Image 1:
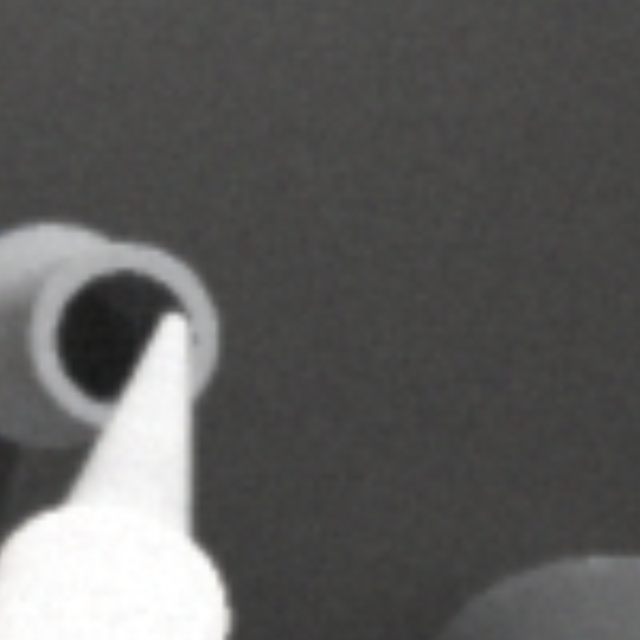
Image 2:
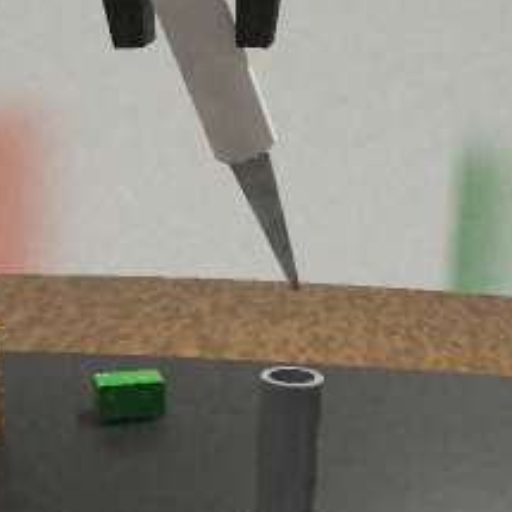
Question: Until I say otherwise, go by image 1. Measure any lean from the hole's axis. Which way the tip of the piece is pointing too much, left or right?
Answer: It points too much to the right.
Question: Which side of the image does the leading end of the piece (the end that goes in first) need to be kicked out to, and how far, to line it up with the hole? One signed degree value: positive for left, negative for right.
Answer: 16°
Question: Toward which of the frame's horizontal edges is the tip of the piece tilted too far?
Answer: Toward the top edge
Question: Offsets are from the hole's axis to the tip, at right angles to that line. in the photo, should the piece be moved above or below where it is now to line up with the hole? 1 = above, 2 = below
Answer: 2
